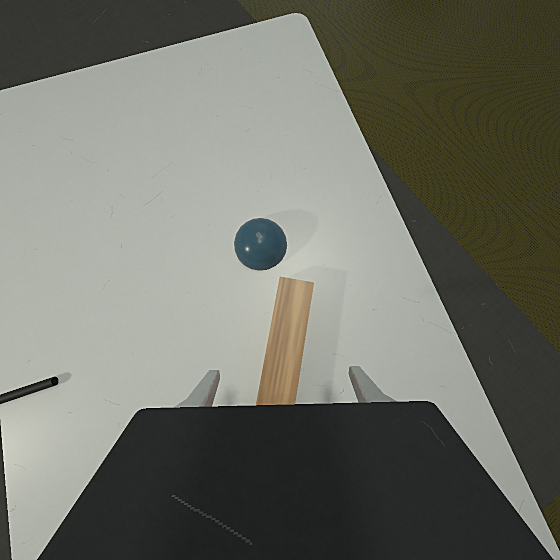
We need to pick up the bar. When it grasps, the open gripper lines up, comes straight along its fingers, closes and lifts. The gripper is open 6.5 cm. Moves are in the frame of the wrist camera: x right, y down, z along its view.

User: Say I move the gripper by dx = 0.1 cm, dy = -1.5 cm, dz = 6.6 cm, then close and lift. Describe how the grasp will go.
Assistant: It's held firmly, and lifts cleanly.

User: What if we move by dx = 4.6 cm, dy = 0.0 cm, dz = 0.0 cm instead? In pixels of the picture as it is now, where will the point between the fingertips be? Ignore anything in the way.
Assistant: (375, 372)

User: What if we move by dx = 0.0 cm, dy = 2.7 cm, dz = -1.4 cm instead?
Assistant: (284, 442)

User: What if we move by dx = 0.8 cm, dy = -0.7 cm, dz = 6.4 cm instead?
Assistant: (293, 332)

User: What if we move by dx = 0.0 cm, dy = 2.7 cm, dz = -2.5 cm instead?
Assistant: (285, 458)

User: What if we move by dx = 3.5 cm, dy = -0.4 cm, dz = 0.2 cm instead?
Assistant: (352, 363)

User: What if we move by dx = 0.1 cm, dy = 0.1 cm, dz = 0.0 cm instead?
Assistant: (286, 374)

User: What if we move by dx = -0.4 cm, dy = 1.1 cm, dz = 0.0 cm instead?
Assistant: (276, 395)

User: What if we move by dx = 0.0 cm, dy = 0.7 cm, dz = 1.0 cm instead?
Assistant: (283, 379)
